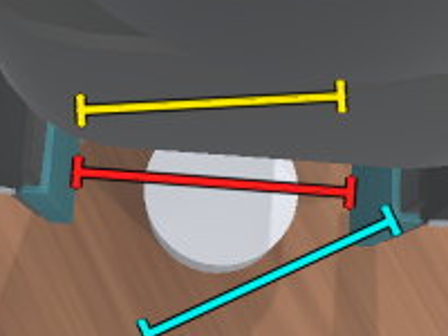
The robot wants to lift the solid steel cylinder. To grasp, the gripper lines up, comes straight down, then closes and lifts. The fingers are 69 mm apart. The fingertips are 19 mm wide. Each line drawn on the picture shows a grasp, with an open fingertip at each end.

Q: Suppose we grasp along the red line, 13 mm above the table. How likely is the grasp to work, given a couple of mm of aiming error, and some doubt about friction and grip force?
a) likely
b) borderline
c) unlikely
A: a
